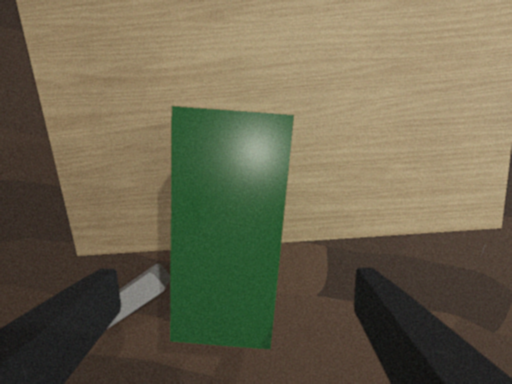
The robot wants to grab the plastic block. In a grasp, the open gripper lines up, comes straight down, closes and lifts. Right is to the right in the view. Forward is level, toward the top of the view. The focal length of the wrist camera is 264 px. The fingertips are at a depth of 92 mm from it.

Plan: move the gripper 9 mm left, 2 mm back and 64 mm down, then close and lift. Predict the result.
It's held firmly, and lifts cleanly.
